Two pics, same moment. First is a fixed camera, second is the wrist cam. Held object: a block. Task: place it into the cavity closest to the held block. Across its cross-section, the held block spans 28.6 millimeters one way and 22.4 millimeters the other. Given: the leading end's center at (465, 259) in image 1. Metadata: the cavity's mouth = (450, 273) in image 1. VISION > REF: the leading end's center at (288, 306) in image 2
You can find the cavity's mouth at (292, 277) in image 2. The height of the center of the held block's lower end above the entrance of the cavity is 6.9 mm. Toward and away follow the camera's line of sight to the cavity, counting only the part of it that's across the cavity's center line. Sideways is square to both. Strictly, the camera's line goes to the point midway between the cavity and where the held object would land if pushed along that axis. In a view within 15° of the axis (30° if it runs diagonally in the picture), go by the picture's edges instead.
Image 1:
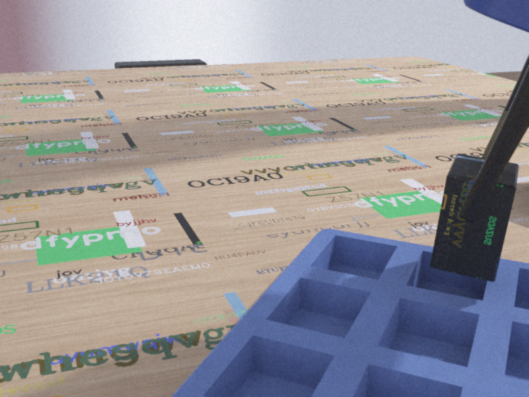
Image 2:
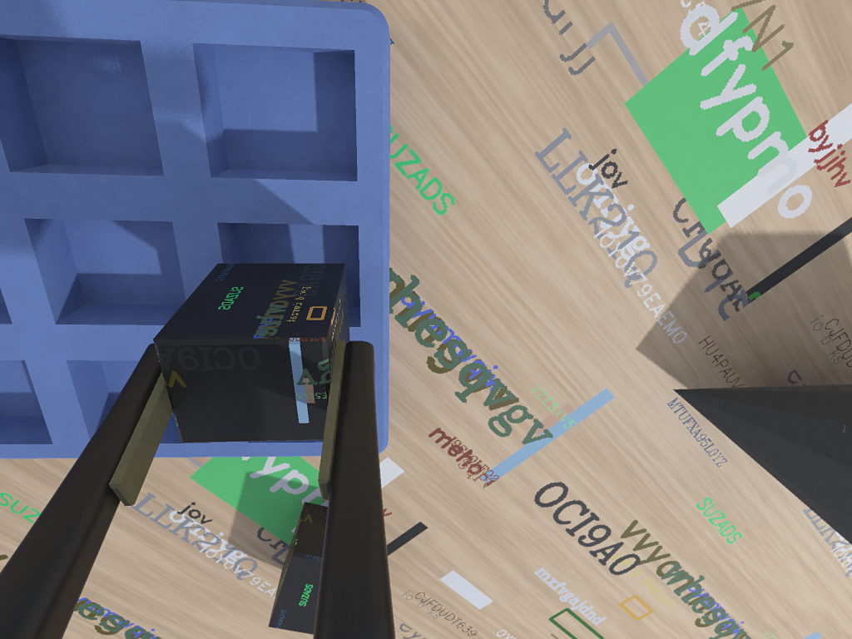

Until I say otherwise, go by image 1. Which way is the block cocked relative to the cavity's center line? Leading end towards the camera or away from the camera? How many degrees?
0°

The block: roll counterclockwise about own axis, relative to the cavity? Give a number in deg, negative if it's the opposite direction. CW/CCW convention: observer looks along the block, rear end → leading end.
1

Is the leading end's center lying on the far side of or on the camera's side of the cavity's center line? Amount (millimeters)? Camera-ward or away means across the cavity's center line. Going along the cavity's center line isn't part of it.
1 mm to the camera's side
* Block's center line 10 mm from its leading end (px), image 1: (470, 235)
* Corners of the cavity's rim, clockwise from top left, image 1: (422, 250), (491, 262), (482, 300), (406, 285)
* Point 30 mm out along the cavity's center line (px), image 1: (459, 199)
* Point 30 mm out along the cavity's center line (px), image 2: (263, 329)
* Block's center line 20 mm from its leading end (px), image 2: (269, 349)
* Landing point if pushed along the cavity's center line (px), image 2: (293, 295)
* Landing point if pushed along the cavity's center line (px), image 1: (463, 276)

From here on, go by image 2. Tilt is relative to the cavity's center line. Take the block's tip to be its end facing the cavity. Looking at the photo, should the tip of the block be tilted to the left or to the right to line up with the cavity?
To the right.

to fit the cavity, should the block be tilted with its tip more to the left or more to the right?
right
